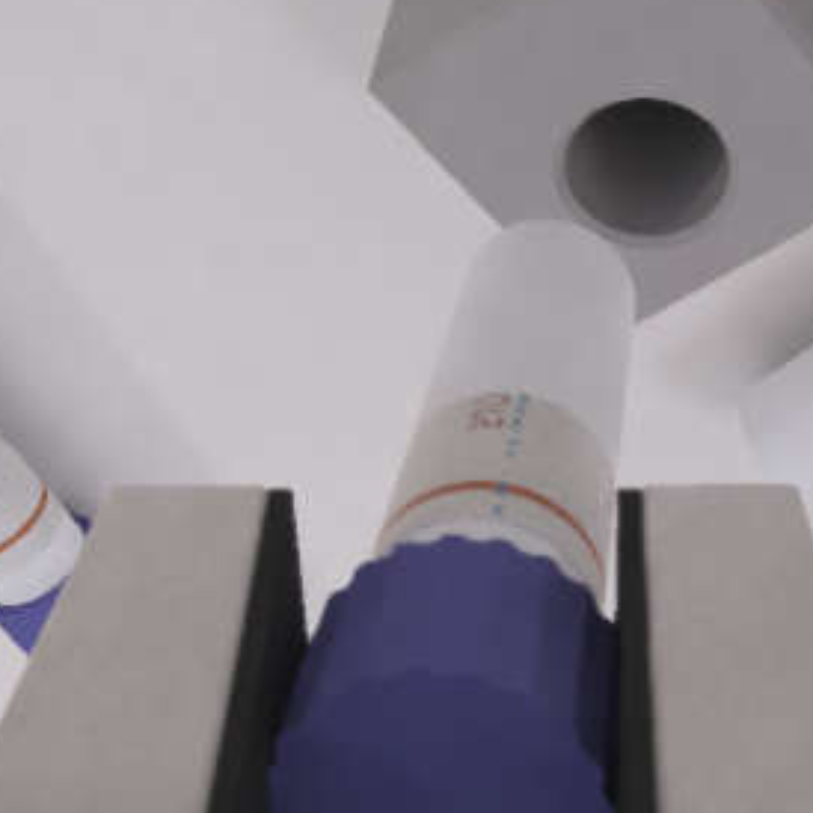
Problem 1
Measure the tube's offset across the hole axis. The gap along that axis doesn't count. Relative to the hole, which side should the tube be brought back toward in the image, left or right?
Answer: Right

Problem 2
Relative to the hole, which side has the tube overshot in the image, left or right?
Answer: Left

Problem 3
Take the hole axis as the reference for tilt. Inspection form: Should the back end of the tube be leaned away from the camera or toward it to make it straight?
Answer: The back end should be leaned 17° away from the camera.

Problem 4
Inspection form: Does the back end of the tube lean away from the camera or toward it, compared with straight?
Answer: The back end leans 17° toward the camera.

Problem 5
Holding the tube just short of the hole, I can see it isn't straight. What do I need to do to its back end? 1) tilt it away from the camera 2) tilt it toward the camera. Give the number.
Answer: 1

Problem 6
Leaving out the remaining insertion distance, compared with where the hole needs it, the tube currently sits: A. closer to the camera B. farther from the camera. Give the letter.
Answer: A

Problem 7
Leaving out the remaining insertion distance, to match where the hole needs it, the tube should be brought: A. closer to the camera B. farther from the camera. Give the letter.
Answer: B
